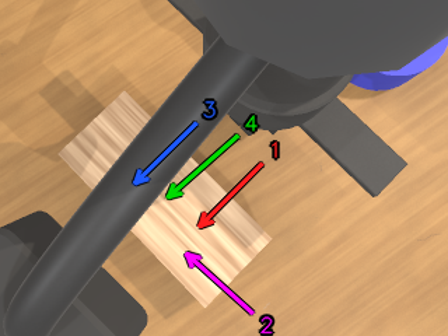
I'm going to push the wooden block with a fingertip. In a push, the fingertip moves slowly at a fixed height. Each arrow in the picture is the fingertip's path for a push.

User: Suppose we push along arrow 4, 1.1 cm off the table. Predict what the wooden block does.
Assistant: It slides along with almost no turn.
